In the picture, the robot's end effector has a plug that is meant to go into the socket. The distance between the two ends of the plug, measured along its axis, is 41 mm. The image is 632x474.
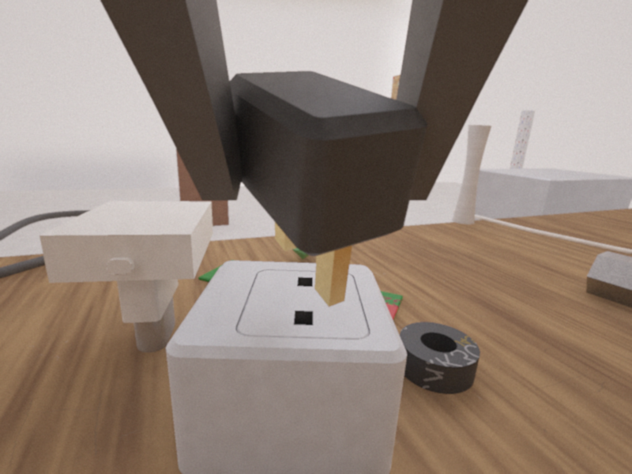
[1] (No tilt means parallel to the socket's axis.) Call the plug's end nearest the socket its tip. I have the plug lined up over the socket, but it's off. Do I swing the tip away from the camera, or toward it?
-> Toward the camera.

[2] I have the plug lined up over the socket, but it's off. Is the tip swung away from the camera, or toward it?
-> Away from the camera.

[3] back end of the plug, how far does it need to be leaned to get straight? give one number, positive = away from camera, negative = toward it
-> +17°

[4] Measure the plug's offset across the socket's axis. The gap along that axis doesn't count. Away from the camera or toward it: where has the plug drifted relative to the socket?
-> Toward it

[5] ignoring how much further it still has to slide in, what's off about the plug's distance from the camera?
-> it's too close

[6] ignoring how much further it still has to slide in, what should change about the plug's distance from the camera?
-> make it farther

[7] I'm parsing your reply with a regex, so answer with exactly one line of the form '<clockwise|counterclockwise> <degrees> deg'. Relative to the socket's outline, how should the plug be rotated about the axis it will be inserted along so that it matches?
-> clockwise 29 deg

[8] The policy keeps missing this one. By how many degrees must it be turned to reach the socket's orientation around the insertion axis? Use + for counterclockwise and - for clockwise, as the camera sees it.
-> -29°

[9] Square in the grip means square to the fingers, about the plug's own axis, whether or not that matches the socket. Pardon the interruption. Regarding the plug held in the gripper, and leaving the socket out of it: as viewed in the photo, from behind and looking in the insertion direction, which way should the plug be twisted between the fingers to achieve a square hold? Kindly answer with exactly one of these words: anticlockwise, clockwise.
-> clockwise

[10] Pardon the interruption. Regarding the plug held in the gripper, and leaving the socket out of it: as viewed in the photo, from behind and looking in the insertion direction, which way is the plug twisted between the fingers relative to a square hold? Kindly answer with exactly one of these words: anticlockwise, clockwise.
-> anticlockwise
